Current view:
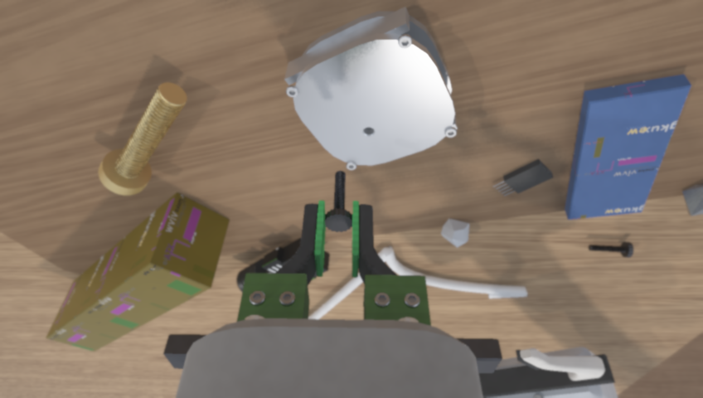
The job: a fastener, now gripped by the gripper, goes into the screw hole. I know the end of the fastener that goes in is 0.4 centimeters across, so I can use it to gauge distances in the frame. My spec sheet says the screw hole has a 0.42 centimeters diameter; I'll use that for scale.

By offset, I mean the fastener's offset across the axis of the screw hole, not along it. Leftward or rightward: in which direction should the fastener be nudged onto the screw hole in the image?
Rightward

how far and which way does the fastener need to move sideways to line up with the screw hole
9.9 mm right

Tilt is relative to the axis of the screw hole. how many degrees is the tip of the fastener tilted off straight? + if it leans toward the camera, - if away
-4°

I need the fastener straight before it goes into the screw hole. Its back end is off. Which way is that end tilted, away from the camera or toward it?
Toward the camera.

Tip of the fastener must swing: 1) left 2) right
2

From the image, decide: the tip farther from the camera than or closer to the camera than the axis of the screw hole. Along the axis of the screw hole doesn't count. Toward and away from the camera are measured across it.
Closer

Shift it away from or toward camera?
Away

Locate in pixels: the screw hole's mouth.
(368, 131)

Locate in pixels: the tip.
(340, 174)

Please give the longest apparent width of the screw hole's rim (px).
10

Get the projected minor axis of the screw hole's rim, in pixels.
7

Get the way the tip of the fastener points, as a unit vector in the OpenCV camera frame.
[0.01, -0.74, 0.67]

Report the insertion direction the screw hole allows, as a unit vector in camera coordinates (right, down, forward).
[0.05, -0.79, 0.61]

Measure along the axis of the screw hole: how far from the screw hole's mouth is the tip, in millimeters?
27.0 mm

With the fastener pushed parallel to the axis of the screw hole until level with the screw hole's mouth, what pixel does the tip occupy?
(344, 124)

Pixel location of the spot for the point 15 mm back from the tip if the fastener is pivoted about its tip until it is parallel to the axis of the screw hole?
(337, 206)
